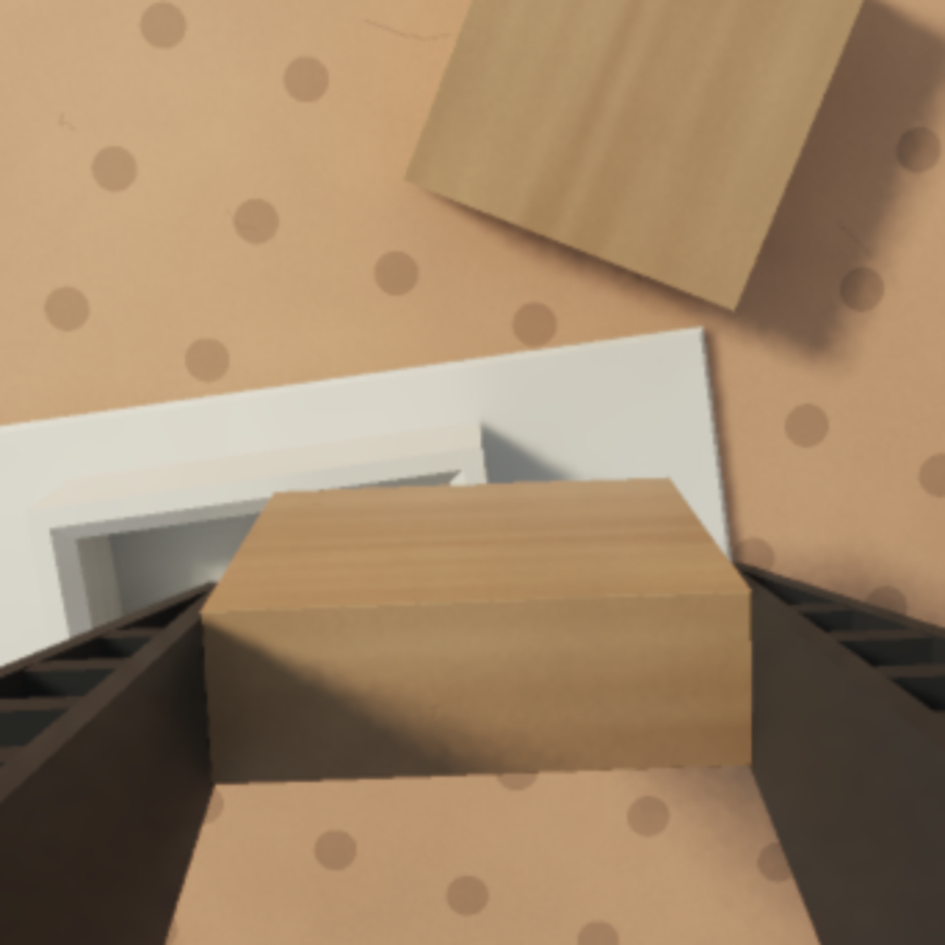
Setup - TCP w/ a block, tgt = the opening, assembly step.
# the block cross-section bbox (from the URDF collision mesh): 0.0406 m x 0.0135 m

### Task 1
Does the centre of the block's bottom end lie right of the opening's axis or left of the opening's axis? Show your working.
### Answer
Leading end at (474, 548), opening at (269, 579)
Gap along the axis ≈ 7.0 mm
Pushed straight in, it lands at (473, 531)
Its miss has a component of 186.6 px right
Scale that way ≈ 9.22 px/mm
Offset = 186.6 / 9.22 = 20.2 mm
So: Right
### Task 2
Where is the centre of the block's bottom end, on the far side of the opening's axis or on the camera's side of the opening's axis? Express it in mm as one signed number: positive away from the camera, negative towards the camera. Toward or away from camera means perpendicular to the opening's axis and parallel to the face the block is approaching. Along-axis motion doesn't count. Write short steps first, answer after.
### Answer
Leading end at (474, 548), opening at (269, 579)
Gap along the axis ≈ 7.0 mm
Pushed straight in, it lands at (473, 531)
Its miss has a component of 95.0 px towards the camera
Scale that way ≈ 8.99 px/mm
Offset = 95.0 / 8.99 = 10.6 mm
So: -10.6
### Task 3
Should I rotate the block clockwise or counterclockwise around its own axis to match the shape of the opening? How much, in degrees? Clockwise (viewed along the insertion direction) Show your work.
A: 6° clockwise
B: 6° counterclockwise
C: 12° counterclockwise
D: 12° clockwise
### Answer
Across its leading end, its midline runs from (277, 555) to (670, 540)
Matched to the opening, that would run from (280, 575) to (669, 520)
So it's rolled about 6° clockwise
So: B
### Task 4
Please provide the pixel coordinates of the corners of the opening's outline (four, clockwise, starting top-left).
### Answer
(70, 543), (447, 490), (466, 615), (93, 668)
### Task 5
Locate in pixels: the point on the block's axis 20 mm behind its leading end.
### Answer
(476, 608)
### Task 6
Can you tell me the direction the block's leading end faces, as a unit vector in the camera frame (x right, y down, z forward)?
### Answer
[-0.01, -0.12, 0.99]
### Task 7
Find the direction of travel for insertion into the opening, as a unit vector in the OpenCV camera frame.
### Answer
[-0.01, -0.12, 0.99]
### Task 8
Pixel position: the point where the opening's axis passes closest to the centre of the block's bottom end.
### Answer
(259, 598)
